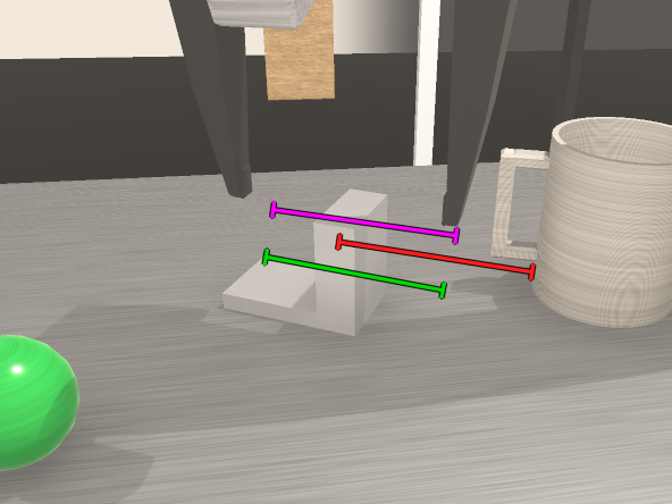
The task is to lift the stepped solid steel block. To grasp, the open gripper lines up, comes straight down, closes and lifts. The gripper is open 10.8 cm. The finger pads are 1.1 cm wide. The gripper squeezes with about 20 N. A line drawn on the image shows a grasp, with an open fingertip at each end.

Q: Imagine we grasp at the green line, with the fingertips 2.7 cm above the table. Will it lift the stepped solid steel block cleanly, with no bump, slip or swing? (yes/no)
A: yes
